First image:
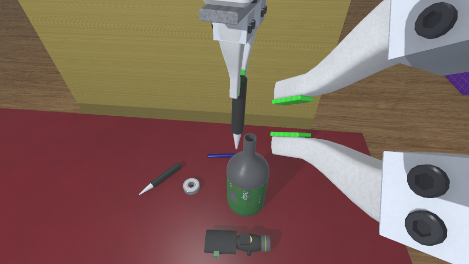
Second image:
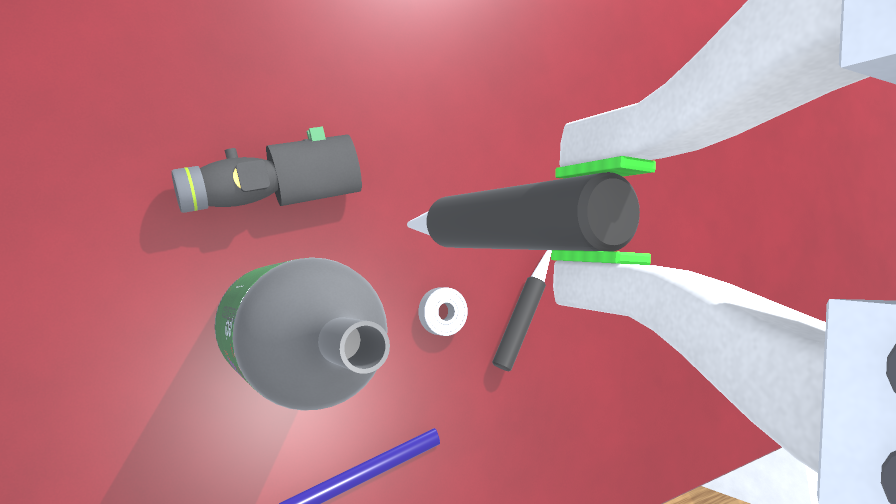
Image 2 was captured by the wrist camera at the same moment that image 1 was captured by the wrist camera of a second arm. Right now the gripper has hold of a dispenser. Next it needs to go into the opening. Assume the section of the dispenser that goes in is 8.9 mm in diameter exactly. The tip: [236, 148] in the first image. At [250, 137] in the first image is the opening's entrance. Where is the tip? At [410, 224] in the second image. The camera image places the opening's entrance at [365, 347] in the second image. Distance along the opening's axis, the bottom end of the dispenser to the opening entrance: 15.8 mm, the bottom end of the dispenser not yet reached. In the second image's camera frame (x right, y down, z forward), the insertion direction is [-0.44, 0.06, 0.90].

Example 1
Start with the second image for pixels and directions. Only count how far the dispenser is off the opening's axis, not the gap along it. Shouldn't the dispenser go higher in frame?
No
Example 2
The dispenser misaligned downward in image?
No
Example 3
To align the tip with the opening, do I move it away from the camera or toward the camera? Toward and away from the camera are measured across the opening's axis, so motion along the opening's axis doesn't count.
toward
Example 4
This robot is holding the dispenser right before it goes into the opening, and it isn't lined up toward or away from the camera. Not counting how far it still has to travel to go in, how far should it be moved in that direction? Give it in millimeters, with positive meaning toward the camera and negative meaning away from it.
+7.6 mm
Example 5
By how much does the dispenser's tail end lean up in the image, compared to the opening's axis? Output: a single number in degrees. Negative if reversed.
-4
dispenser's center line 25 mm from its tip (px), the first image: [237, 129]
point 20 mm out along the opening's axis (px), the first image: [251, 125]
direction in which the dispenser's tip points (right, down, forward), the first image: [-0.01, 0.75, 0.66]
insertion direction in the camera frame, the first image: [0.01, 0.70, 0.71]
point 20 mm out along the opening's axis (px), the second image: [390, 353]
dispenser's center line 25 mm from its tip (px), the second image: [450, 221]
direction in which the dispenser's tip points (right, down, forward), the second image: [-0.43, -0.02, 0.90]
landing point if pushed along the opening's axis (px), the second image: [389, 229]
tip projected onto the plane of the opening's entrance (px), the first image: [236, 158]
